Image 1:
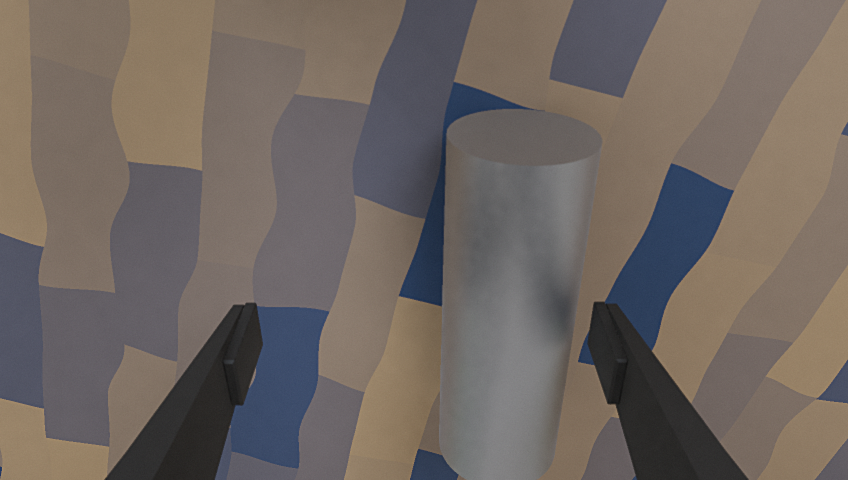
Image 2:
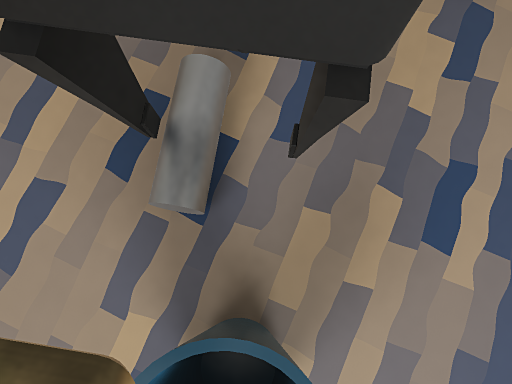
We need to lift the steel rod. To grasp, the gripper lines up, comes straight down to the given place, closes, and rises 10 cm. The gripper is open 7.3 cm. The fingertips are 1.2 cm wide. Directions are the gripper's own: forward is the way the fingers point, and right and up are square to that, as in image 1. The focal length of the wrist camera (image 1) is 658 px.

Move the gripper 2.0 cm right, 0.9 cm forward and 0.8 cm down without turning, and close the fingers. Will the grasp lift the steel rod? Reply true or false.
true
